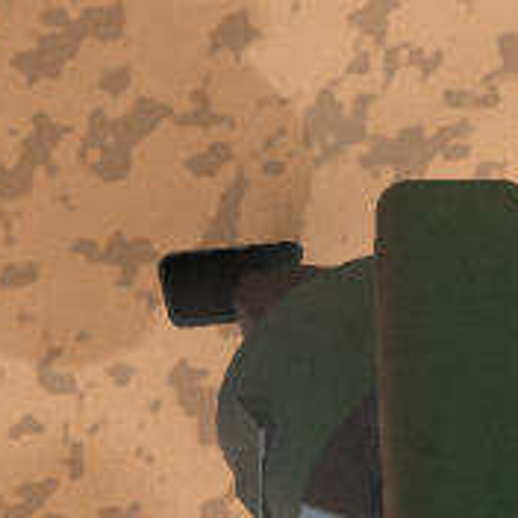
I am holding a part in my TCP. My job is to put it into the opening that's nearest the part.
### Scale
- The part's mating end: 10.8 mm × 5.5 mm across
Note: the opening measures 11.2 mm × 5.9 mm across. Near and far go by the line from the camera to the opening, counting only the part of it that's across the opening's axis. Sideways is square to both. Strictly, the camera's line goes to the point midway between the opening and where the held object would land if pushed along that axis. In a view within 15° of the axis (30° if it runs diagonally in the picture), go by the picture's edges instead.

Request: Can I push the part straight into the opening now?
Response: Not yet. Swing the part's back end 5 degrees to the left, pivoting on its tip. Turn it 3 degrees clockwise, as seen from its back end. Move the part 2.5 mm to the left and 2.0 mm nearer to the camera. Then push it straight in.
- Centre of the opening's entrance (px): [229, 285]
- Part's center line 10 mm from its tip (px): [326, 341]
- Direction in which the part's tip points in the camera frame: [-0.39, -0.30, 0.87]
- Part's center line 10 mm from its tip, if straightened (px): [318, 349]
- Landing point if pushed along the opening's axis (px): [267, 282]
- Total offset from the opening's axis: 3.2 mm
